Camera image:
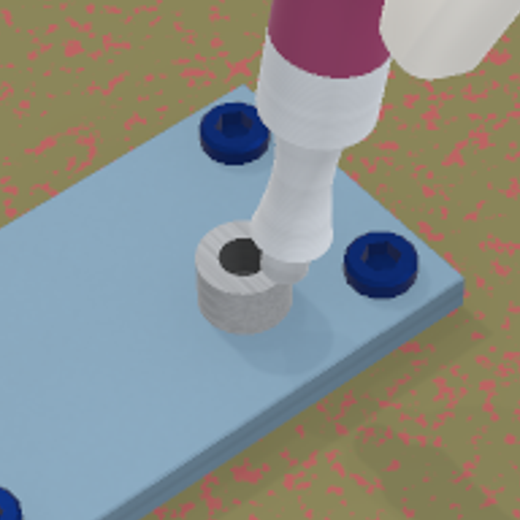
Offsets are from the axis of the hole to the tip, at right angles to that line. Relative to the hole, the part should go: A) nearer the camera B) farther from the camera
B

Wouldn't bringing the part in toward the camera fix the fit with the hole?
No

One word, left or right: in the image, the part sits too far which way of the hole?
right

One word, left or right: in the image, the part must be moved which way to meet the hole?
left

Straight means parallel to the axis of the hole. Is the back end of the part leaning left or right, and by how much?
Right, 8°

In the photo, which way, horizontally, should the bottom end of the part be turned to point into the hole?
Right

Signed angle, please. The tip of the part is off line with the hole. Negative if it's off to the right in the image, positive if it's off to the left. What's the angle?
8°
